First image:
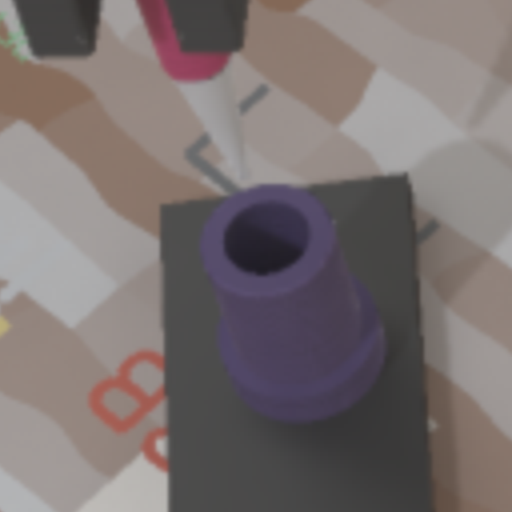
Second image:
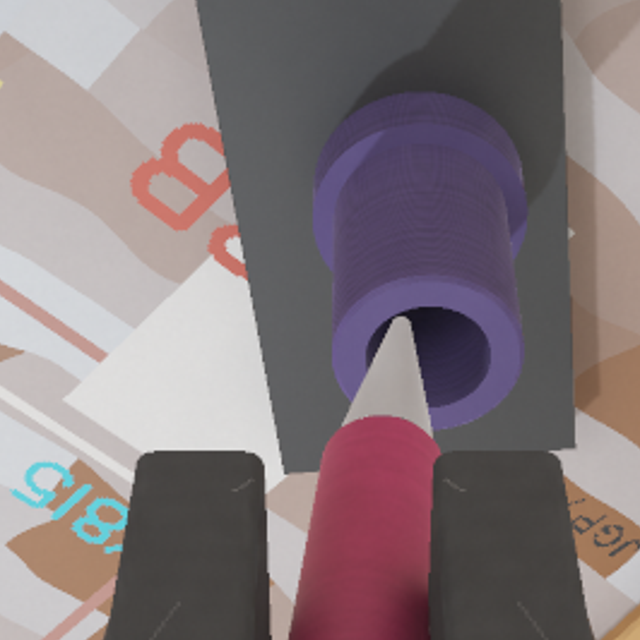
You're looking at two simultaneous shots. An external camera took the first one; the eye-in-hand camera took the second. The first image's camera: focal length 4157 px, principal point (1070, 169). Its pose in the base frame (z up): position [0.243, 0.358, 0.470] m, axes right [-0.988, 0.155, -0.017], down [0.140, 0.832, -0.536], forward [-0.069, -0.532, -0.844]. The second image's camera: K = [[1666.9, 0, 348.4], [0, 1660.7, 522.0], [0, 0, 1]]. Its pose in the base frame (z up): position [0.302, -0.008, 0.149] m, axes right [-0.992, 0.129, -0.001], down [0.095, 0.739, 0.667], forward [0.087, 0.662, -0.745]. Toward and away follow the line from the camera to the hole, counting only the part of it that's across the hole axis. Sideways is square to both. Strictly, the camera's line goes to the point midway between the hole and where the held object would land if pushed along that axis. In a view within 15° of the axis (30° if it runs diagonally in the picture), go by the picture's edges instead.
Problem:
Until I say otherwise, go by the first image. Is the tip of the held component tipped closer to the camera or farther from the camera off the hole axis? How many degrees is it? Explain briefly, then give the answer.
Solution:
Tip at (243, 175)
20 mm back along its center line: (201, 67)
If it were straight, that would be at (212, 85)
The difference has a component of 22.2 px farther from the camera
At about 6.81 px/mm, that's 22.2 / 6.81 = 3.3 mm
Its tail end leans asin(3.3 / 20) = 9° that way, so its tip points closer to the camera
Answer: 9° closer
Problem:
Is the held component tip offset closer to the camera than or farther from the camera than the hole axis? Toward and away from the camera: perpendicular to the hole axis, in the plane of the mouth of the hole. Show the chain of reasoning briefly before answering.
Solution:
The first image: tip at (243, 175), hole at (266, 237)
The second image: tip at (401, 325), hole at (428, 358)
Let g be the gap along the axis, d the offset away from the first image's camera, and s the offset to the right in the first image
s ≈ -0.1 mm
In the first image it looks 8.2 mm out along the axis: 0.55 g + 0.83 d = 8.2
In the second image it looks -2.8 mm out along the axis: 0.59 g - 0.78 d - 0.22 s = -2.8
Solving: g = 4.4 mm, d = 7.0 mm
Answer: farther
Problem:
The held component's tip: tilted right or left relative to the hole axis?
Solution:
right
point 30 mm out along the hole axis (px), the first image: (220, 104)
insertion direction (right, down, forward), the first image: [0.02, 0.54, 0.84]
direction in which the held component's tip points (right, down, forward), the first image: [0.10, 0.65, 0.76]
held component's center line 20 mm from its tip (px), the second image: (384, 452)
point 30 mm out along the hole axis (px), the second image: (442, 604)
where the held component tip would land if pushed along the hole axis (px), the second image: (399, 295)
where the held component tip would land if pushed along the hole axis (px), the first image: (250, 193)
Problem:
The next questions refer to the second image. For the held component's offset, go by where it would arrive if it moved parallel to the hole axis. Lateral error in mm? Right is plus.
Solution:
-2.1 mm
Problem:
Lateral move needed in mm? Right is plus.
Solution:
2.1 mm
